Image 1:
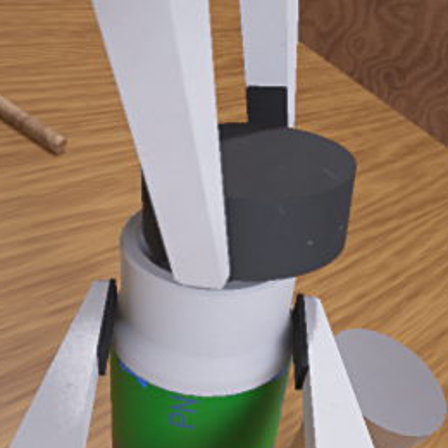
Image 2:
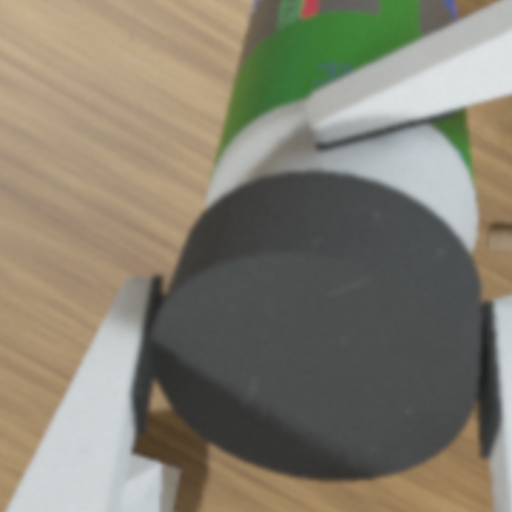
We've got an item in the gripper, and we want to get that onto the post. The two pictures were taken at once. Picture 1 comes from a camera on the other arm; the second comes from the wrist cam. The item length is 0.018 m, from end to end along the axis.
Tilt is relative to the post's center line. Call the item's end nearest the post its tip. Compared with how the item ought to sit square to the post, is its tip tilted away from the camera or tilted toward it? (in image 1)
Toward it
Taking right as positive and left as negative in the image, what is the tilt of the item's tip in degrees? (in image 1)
3°
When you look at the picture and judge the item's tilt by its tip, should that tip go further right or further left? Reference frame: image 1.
The tip should go further left.
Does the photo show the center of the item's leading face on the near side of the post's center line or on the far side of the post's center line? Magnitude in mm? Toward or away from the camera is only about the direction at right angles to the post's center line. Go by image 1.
Near side, 0.6 mm
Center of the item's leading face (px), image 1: (243,230)
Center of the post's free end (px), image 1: (210,237)
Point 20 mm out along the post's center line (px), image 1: (217,157)
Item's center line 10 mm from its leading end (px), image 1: (246,188)
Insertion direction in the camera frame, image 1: [-0.07, 0.81, 0.59]
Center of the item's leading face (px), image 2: (329,292)
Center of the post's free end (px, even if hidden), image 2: (334,316)
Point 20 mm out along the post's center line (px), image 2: (328,408)
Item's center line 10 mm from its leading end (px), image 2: (319,339)
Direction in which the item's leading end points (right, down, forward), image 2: [0.14, -0.68, 0.72]
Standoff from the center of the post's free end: 3.1 mm
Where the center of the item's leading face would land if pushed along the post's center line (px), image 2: (330,279)
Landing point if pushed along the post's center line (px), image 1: (242,241)
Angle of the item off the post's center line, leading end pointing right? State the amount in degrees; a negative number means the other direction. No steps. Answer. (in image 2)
5
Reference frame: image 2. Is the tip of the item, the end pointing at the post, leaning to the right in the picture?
Yes
